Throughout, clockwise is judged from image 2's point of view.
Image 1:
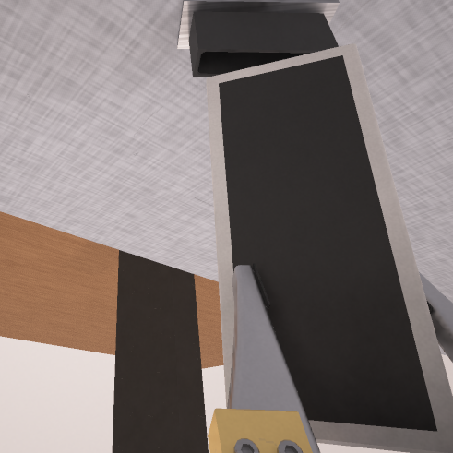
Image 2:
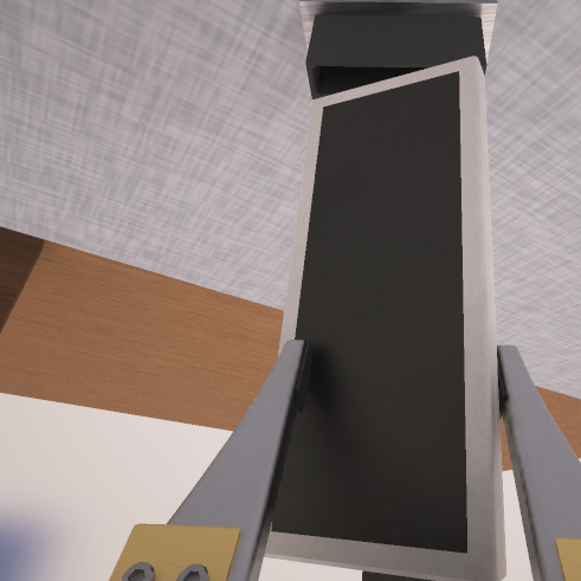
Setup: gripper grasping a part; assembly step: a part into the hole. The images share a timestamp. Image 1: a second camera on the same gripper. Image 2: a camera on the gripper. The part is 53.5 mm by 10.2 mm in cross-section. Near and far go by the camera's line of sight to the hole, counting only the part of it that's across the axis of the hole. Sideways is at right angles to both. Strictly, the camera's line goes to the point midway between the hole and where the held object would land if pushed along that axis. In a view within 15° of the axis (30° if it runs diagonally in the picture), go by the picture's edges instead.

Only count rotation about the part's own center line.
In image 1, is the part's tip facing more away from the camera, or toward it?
away

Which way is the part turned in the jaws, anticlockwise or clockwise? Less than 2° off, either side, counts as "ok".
anticlockwise
